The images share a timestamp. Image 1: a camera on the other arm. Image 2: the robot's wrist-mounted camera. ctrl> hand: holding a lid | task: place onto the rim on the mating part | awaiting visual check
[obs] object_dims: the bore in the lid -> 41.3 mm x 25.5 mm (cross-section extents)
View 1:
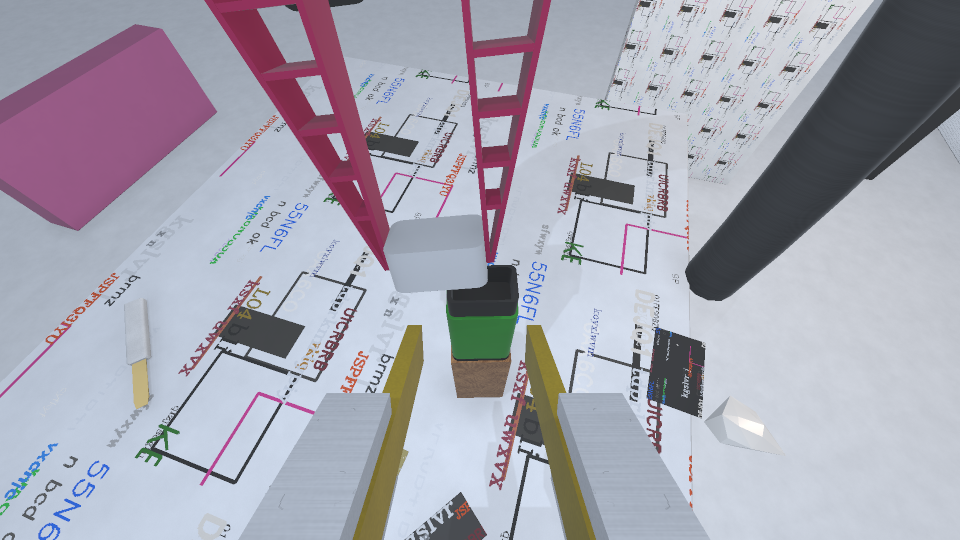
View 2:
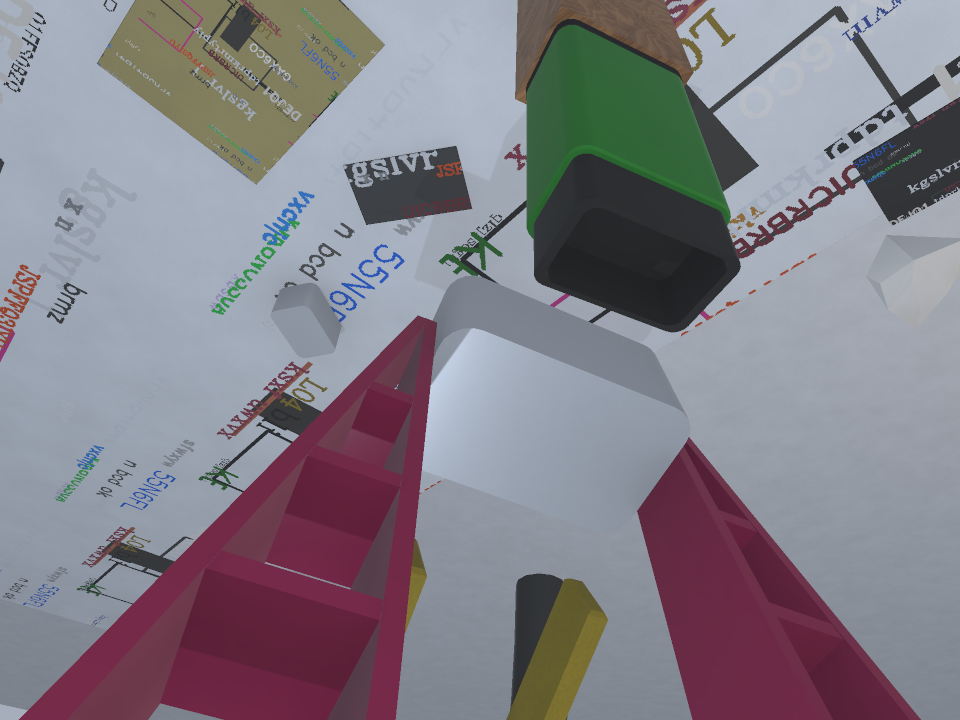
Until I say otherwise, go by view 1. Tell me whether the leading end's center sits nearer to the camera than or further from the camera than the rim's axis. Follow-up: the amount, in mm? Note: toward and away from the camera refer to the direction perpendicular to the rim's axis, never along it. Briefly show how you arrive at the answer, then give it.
View 1: leading end at (442, 271), rim at (482, 283)
View 2: leading end at (532, 372), rim at (635, 271)
Let g be the gap along the axis, d the offset away from view 1's camera, and s the offset to the right in view 1
s ≈ -20.8 mm
In view 1 it looks 5.0 mm out along the axis: 0.52 g + 0.85 d + 0.08 s = 5.0
In view 2 it looks 15.2 mm out along the axis: 0.64 g - 0.6 d + 0.48 s = 15.2
Solving: g = 29.7 mm, d = -10.3 mm
=> Nearer, 10.3 mm
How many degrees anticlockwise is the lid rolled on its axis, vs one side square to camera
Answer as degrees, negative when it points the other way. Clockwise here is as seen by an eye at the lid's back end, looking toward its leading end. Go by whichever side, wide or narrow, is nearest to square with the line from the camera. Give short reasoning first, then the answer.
Across its leading end, its midline runs from (398, 275) to (487, 268)
Square to the camera, that would run from (398, 280) to (486, 263)
So it's rolled about 11° clockwise
=> -11
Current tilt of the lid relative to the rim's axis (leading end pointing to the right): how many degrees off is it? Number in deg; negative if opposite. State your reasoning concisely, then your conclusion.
Leading end at (442, 271)
20 mm back along its center line: (435, 237)
If it were straight, that would be at (439, 247)
The difference has a component of 3.3 px to the left
At about 2.23 px/mm, that's 3.3 / 2.23 = 1.5 mm
Its back end leans asin(1.5 / 20) = 4° that way, so its leading end points to the right
=> 4
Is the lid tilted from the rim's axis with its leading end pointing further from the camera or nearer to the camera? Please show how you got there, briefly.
Leading end at (442, 271)
20 mm back along its center line: (435, 237)
If it were straight, that would be at (439, 247)
The difference has a component of 11.2 px further from the camera
At about 1.77 px/mm, that's 11.2 / 1.77 = 6.3 mm
Its back end leans asin(6.3 / 20) = 18° that way, so its leading end points nearer to the camera
=> Nearer
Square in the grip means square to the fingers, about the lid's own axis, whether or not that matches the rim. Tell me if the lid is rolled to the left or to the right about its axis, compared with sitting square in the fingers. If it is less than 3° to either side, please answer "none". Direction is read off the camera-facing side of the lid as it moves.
none
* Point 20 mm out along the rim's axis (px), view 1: (482, 263)
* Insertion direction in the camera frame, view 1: [0.00, 0.54, 0.84]
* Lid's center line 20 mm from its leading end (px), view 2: (541, 429)
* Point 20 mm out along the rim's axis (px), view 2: (647, 334)
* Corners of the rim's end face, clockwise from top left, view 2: (583, 192), (748, 262), (678, 336), (528, 279)
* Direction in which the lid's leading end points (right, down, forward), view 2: [0.00, -0.47, 0.88]
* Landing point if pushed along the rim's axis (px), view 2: (531, 274)
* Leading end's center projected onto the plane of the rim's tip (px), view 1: (446, 300)
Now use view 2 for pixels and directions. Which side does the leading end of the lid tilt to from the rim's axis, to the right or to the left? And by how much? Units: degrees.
Left, 6°
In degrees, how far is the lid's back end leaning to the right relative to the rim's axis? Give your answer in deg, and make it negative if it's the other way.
6
